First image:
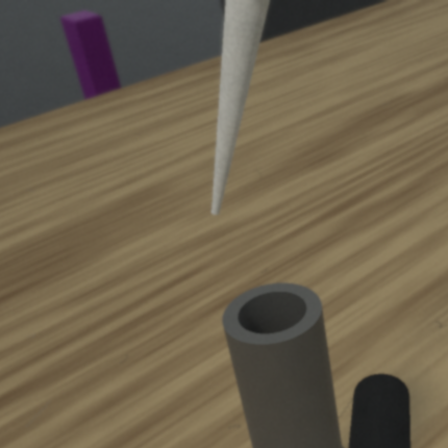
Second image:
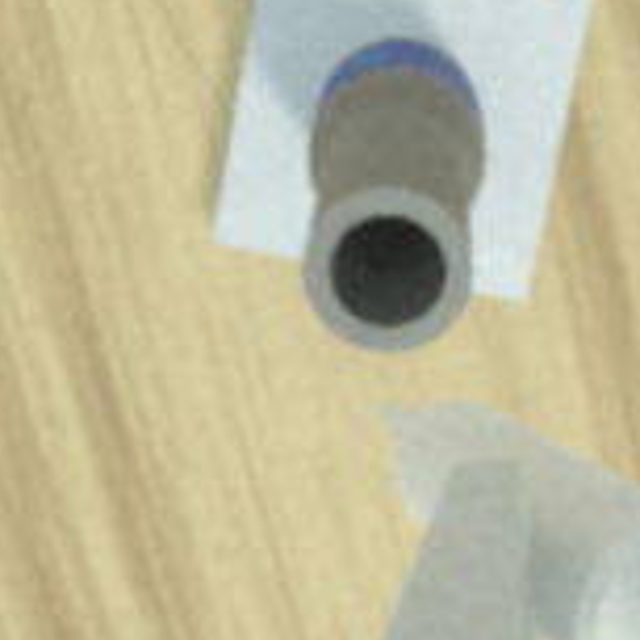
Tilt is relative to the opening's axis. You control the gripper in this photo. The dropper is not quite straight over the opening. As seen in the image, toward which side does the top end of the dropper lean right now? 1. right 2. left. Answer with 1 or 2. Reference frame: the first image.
1

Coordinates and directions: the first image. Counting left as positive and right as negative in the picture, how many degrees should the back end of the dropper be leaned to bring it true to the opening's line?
17.5°

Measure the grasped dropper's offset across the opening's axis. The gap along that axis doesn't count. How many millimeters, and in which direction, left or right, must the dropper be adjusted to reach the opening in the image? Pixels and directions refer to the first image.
7.2 mm, right

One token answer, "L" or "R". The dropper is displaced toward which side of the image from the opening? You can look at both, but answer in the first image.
L

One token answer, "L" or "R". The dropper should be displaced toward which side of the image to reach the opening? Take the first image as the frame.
R

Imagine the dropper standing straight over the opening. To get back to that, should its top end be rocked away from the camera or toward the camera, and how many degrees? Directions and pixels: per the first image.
Away from the camera, 5.4 degrees.

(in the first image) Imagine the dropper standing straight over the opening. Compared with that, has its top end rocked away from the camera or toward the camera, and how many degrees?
Toward the camera, 5.4 degrees.

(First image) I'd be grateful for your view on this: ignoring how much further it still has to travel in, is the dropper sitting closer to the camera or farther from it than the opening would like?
closer

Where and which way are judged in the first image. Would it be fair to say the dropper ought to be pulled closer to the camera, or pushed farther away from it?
pushed
